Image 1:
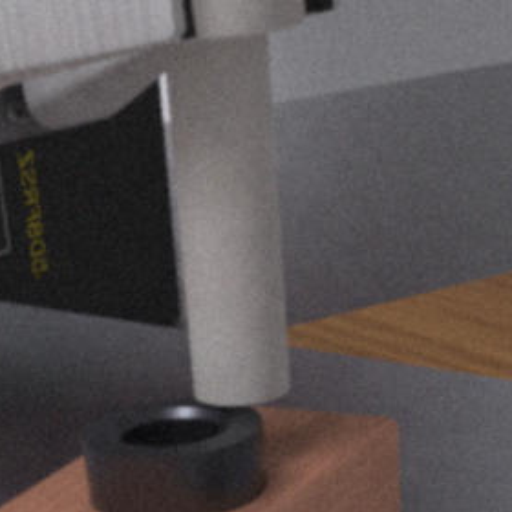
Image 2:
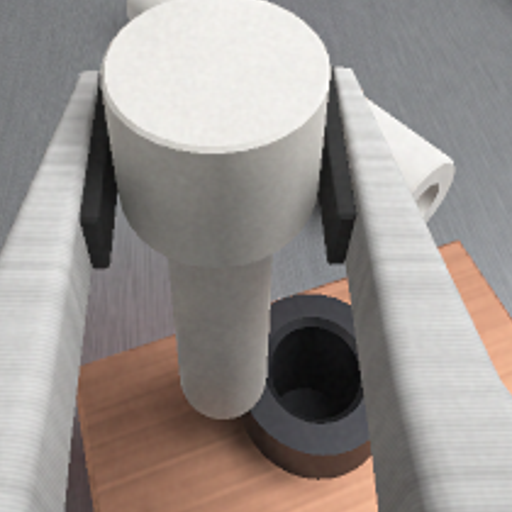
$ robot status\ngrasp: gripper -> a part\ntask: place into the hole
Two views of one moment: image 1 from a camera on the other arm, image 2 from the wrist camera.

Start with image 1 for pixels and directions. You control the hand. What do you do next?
Move the part 11.8 mm to the left and 12.4 mm nearer to the camera. Then push it straight in.
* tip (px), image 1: [242, 390]
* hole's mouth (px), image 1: [171, 426]
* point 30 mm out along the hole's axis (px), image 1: [153, 233]
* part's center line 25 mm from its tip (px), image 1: [230, 236]
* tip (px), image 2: [223, 372]
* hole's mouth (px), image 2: [315, 367]
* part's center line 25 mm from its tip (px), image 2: [221, 298]
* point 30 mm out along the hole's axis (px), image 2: [328, 277]
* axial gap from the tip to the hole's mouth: 1.0 mm
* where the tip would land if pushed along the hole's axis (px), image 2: [223, 374]
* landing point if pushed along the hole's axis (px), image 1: [242, 396]
